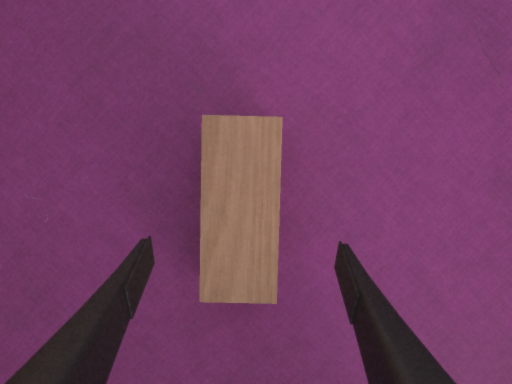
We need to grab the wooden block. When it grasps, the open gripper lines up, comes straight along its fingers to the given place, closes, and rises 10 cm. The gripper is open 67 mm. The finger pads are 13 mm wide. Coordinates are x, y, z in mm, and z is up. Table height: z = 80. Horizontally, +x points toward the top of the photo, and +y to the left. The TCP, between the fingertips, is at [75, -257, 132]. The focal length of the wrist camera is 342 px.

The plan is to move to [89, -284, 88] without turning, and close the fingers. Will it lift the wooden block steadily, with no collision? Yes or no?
No

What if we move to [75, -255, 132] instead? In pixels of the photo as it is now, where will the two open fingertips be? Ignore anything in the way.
[146, 249] and [330, 254]

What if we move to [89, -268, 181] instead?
[133, 239] and [436, 247]

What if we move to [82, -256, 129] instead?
[152, 228] and [331, 232]

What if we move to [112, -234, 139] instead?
[75, 147] and [273, 152]

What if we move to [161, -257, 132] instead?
[147, 3] and [340, 9]

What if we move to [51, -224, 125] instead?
[75, 304] and [246, 309]

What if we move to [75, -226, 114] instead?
[89, 239] and [250, 243]
